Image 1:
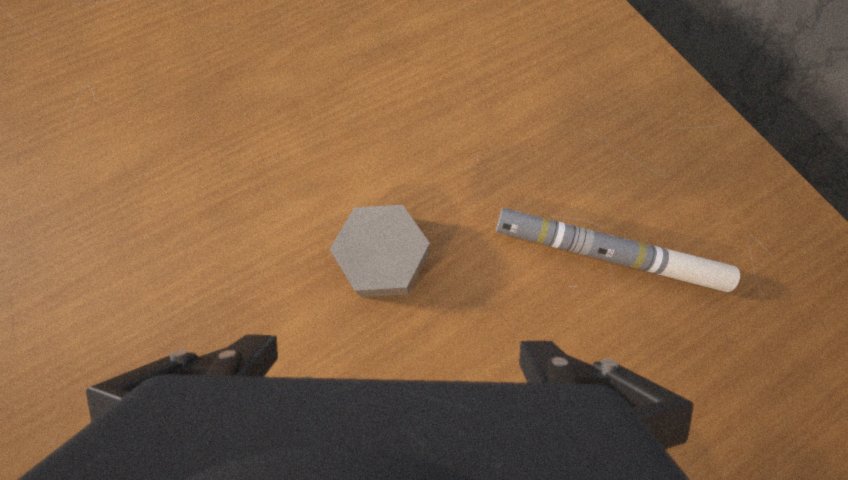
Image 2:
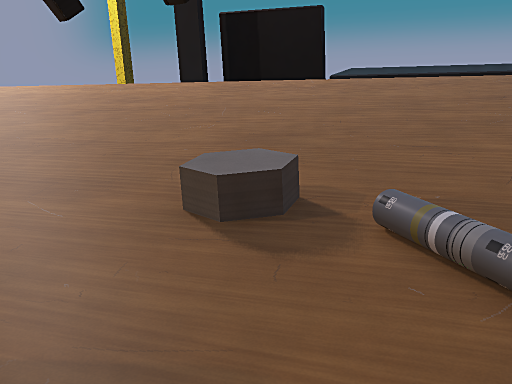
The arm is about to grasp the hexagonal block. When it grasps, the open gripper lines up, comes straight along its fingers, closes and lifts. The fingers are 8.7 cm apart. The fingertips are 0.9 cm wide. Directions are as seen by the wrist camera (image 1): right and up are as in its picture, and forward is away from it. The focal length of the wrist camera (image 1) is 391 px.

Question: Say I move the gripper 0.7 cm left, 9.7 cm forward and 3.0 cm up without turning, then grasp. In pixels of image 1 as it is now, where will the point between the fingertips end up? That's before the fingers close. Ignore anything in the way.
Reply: (397, 255)

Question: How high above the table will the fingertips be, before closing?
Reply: 0.9 cm

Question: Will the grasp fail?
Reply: No
